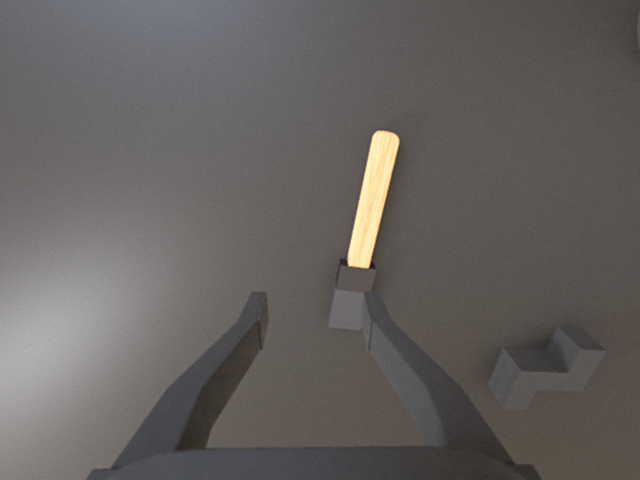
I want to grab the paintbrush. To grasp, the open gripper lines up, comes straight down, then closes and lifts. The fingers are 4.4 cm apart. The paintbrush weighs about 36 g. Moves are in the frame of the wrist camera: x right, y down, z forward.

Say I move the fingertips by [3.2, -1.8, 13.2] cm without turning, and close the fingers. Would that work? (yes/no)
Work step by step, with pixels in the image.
Open fingertips: [328, 254] and [377, 254]
Their height above the table: 0.8 cm
Way in: clear.
The fingers overlap it by 0.5 cm from their tips.
Width at the pads: 1.8 cm
Once gripped, the pads press on it head-on.
Weight: about 36 g
Center of mass: [359, 254], 0.0 cm horizontally from the middle of where it's gripped
The pads can hold that.
Answer: yes

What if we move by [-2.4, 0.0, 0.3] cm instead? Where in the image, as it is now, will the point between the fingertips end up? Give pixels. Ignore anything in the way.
[264, 304]

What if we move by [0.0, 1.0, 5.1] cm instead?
[316, 303]

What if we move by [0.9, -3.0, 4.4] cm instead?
[331, 241]

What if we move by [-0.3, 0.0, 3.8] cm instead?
[310, 292]

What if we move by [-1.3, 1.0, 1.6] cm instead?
[291, 317]

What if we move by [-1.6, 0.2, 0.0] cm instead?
[281, 309]

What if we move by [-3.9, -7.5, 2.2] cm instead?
[243, 157]
